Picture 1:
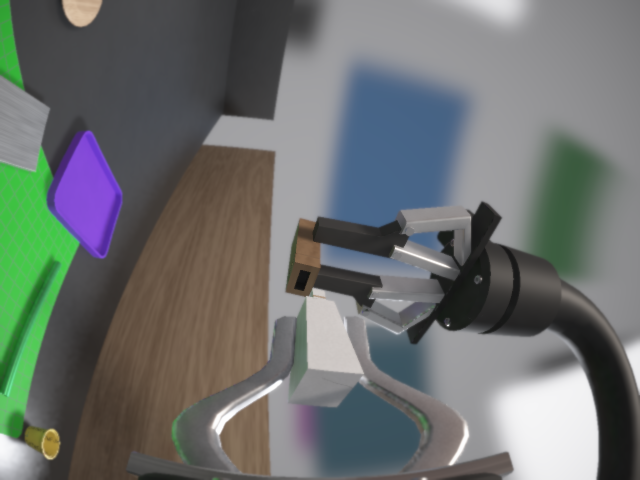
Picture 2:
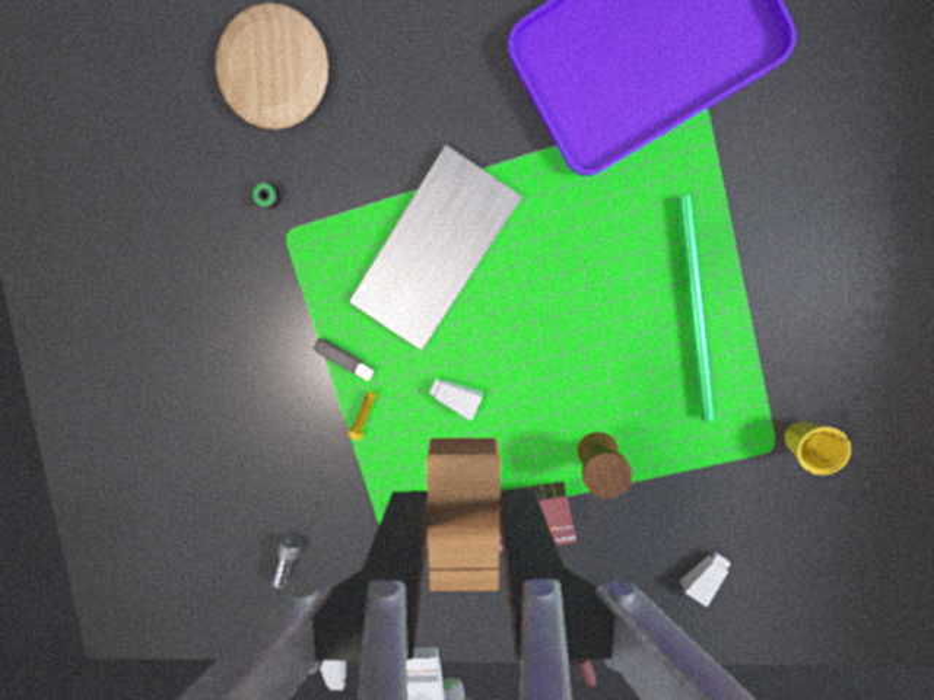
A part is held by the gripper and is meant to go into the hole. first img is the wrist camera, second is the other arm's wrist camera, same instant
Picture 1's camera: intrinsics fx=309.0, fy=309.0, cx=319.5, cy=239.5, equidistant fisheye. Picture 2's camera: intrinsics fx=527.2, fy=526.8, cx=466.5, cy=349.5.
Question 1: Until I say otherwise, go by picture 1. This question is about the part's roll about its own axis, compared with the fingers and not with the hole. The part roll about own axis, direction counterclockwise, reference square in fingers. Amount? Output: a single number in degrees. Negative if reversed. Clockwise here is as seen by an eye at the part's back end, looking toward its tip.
-20
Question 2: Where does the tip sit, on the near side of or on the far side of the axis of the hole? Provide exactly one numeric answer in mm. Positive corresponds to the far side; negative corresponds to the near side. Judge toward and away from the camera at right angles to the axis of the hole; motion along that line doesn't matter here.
-13.0
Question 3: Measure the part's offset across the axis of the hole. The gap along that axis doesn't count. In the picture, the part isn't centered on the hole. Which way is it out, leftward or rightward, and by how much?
Rightward, 4.8 mm
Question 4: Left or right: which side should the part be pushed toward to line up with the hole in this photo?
left
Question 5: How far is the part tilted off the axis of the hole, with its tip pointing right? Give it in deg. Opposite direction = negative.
-5
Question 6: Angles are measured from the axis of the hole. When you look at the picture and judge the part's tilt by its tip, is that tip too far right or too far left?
The tip is too far left.
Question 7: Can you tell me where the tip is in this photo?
(313, 300)
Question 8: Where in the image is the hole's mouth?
(302, 280)
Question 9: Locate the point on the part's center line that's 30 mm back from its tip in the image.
(321, 369)
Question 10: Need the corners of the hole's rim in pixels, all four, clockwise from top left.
(300, 269), (310, 272), (303, 291), (293, 288)
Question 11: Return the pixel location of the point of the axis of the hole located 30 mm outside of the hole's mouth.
(298, 330)
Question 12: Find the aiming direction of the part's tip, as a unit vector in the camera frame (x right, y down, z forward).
[-0.10, -0.53, 0.84]
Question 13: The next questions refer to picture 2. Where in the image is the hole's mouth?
(463, 575)
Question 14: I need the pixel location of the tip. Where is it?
(417, 653)
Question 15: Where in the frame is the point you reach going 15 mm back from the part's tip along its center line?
(417, 695)
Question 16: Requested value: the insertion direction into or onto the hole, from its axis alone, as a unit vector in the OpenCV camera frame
[0.00, -0.96, -0.29]
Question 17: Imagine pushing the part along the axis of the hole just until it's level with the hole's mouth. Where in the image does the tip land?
(415, 580)
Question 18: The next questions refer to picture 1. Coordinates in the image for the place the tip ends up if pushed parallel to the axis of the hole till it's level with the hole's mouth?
(314, 258)
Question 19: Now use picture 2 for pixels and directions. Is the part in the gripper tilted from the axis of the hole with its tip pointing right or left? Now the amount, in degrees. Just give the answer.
right, 2°
